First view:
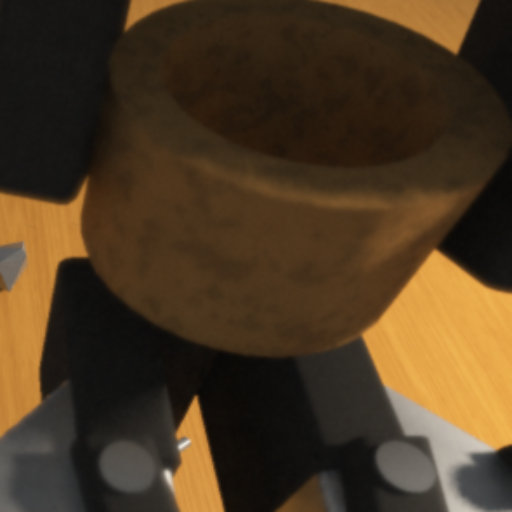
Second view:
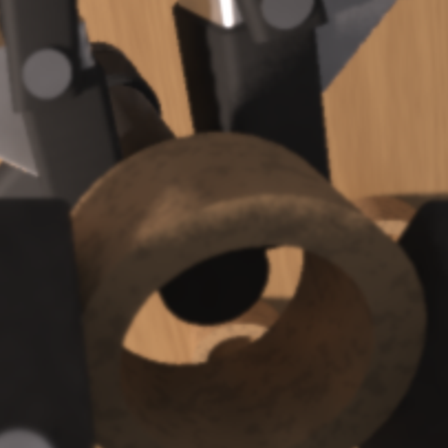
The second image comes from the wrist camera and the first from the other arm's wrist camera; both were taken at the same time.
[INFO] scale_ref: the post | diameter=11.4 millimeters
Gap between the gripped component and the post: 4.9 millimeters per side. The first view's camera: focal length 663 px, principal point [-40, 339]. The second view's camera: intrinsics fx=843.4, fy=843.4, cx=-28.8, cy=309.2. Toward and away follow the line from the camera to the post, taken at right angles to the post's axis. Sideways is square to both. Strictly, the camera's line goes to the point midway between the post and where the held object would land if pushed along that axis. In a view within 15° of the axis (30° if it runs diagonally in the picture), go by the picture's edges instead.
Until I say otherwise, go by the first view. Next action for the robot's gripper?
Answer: It's lined up and straight, so slide it straight on.
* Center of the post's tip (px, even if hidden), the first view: [211, 230]
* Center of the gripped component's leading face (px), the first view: [232, 236]
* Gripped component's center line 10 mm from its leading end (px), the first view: [269, 151]
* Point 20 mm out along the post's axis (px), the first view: [291, 33]
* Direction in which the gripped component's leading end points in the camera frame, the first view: [0.00, 0.61, 0.79]
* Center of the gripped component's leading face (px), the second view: [196, 274]
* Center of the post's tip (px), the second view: [213, 278]
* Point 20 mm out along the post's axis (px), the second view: [281, 388]
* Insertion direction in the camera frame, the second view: [-0.02, -0.48, 0.88]
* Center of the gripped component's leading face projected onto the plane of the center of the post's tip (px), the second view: [195, 273]
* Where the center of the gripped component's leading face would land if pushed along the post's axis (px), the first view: [231, 237]
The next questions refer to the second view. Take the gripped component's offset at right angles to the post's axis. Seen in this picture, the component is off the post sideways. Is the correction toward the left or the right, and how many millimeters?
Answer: Toward the right, 1.3 mm
